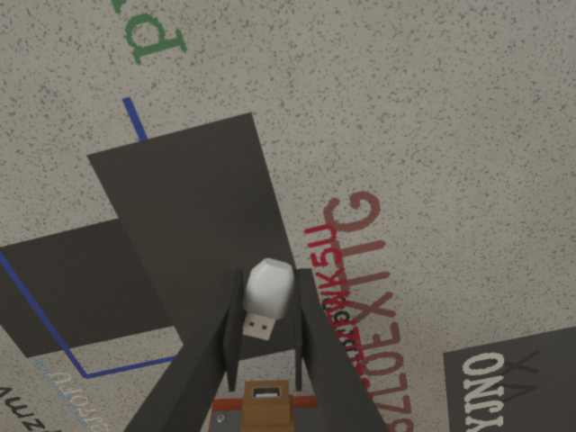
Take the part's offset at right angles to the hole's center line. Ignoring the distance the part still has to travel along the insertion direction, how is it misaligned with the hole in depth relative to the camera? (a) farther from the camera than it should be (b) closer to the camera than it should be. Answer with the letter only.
b
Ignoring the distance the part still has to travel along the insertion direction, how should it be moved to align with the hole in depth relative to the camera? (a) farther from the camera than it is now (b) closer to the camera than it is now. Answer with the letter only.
a
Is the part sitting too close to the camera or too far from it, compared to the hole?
Too close
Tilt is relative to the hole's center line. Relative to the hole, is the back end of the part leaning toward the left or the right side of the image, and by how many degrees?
Toward the right side, 19 degrees
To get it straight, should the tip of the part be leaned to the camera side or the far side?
Lean it 7° to the far side.
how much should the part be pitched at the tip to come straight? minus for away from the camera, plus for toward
-7°
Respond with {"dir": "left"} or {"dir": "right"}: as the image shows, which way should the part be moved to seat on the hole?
{"dir": "right"}
